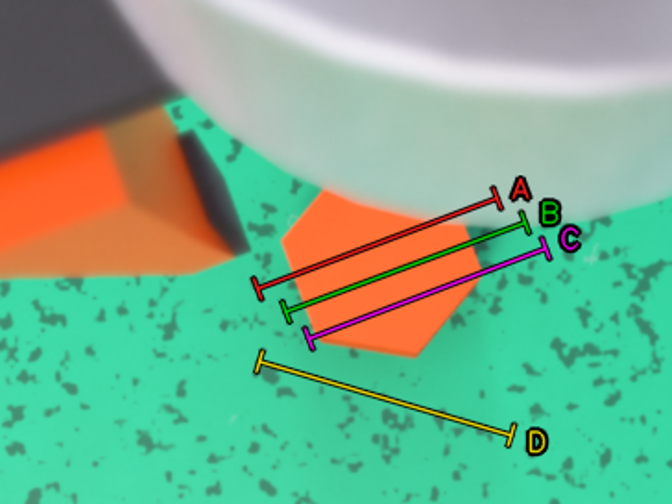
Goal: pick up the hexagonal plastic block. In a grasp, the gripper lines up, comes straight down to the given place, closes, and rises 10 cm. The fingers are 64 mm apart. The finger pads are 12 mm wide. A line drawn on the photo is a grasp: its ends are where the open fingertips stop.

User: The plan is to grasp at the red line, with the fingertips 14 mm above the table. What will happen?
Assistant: It's held firmly, and lifts cleanly.
